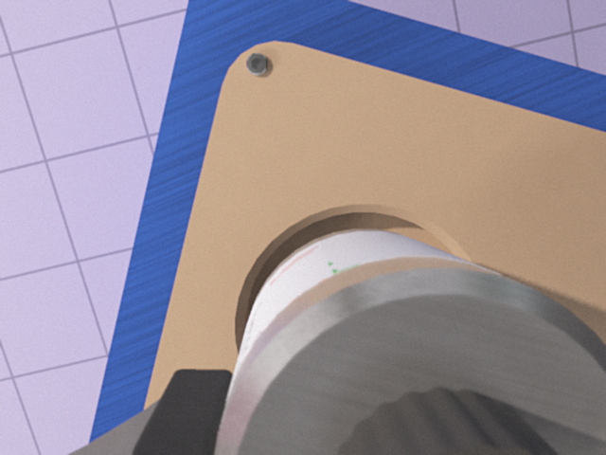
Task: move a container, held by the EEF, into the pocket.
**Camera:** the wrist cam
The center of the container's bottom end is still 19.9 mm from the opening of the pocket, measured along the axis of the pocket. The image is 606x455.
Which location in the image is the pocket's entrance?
[362, 329]

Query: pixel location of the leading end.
[362, 342]

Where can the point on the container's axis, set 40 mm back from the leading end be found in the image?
[407, 433]

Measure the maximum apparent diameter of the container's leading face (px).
208 px

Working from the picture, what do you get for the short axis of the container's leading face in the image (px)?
203 px

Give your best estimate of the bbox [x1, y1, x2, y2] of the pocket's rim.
[245, 214, 479, 436]

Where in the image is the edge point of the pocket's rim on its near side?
[331, 218]

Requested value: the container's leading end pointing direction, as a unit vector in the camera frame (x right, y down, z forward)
[-0.03, -0.07, 1.00]

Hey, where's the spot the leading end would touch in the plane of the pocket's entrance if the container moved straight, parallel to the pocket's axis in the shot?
[352, 306]

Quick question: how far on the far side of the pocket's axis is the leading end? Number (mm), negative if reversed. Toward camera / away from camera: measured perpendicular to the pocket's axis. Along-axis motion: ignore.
-5.4

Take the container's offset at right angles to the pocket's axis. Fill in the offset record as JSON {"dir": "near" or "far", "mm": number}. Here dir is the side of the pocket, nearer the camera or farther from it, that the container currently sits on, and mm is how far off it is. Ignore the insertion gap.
{"dir": "near", "mm": 5.4}

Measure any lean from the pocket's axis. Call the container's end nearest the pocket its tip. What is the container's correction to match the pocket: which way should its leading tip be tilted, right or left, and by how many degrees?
Right, 3 degrees

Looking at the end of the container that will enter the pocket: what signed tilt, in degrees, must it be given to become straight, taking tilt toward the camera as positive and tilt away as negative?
7°
